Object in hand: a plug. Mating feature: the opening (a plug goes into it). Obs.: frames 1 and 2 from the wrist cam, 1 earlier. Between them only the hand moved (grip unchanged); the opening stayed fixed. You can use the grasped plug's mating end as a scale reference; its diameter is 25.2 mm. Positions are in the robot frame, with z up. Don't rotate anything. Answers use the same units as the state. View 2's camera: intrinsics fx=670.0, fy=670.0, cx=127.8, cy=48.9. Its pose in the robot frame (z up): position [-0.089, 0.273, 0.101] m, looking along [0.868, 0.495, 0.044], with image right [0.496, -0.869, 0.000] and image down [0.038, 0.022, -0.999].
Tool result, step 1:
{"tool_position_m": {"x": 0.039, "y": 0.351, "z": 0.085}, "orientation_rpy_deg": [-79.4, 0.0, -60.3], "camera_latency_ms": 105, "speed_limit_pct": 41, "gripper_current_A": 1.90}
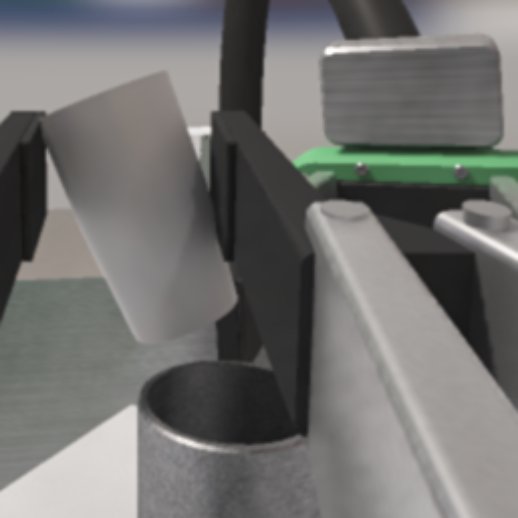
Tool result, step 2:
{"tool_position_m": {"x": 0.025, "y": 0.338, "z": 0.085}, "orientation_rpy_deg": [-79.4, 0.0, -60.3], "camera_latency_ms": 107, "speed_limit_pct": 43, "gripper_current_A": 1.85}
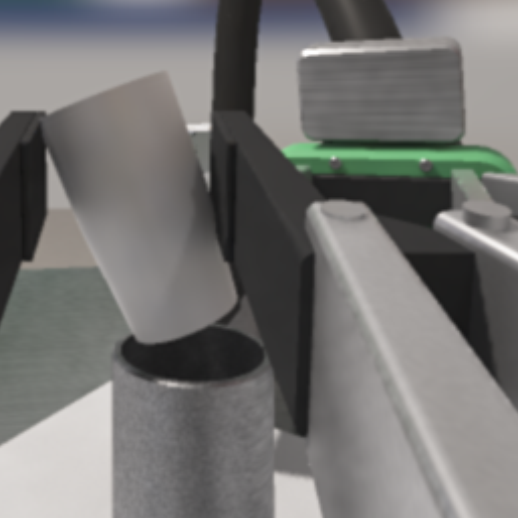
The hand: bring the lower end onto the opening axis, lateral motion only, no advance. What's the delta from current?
{"x": 0.000, "y": -0.001, "z": 0.000}
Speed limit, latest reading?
43%
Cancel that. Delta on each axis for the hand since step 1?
{"x": -0.014, "y": -0.013, "z": 0.000}
